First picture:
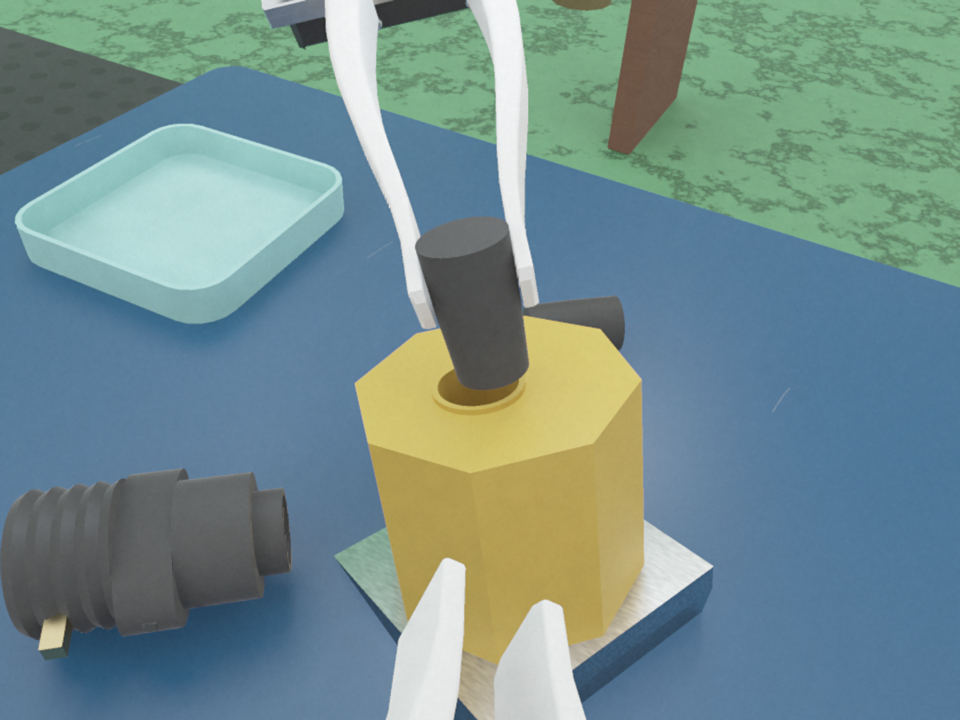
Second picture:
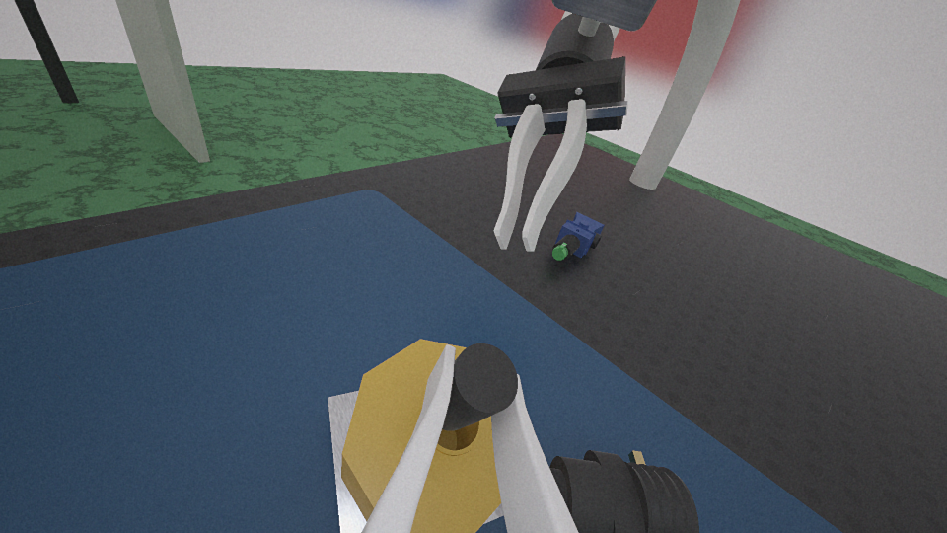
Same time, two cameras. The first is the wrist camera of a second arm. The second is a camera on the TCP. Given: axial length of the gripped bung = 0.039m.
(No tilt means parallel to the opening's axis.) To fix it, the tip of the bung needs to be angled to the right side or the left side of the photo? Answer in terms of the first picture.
It needs to be angled to the left side.
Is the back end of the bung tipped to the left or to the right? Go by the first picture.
left
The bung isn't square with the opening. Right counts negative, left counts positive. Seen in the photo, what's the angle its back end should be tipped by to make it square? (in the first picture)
-5.6°
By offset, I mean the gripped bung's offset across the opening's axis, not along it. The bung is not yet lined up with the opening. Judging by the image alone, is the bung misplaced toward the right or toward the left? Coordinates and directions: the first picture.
Toward the right
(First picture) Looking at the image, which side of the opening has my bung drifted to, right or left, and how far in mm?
Right, 5 mm
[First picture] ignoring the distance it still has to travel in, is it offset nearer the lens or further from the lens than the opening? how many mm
nearer the lens, 3 mm
